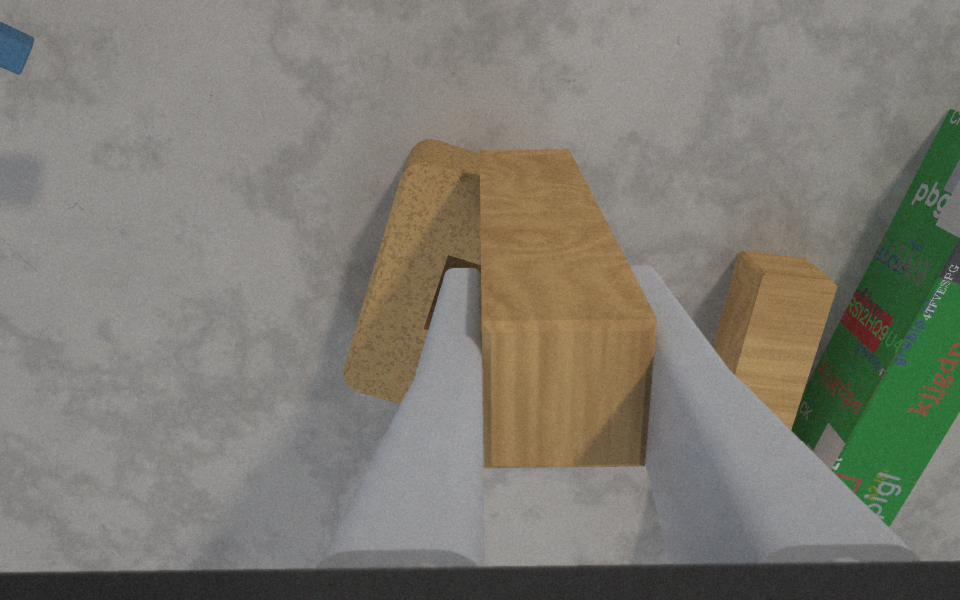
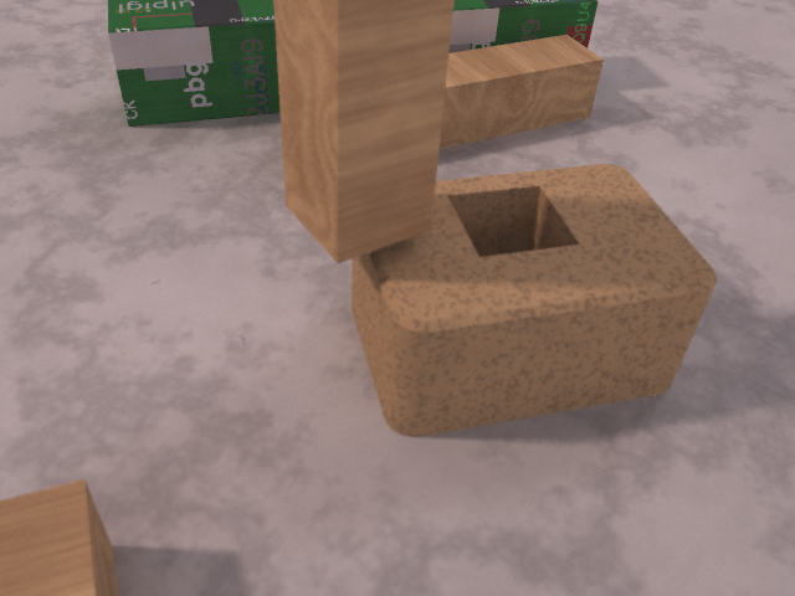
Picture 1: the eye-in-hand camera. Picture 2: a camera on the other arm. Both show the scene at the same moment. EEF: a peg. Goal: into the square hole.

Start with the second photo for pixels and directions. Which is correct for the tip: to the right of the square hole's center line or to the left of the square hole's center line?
Left

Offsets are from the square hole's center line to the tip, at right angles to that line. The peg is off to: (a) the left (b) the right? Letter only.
a

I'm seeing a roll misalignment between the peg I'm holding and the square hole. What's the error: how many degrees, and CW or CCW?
19° CCW

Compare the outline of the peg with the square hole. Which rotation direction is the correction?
Clockwise

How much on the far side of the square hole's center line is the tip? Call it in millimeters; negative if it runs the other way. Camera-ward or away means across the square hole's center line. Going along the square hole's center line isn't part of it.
-10.9

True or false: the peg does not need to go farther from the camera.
False

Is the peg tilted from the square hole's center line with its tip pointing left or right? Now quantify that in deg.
0°

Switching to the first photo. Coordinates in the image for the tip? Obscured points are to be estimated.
(523, 191)

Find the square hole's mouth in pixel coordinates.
(475, 304)

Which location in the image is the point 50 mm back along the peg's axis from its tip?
(536, 252)

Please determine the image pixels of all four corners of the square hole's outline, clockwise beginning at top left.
(448, 255), (528, 280), (501, 351), (423, 328)

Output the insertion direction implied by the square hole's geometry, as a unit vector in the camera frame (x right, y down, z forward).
[0.00, -0.38, 0.93]

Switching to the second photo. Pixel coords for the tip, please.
(357, 222)

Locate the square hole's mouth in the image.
(511, 219)

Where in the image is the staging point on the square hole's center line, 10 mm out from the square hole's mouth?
(517, 183)

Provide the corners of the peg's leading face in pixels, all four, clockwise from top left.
(293, 211), (372, 186), (422, 233), (339, 263)

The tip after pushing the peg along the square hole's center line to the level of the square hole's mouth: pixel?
(357, 232)

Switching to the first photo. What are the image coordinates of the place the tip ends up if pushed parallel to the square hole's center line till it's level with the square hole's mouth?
(523, 189)
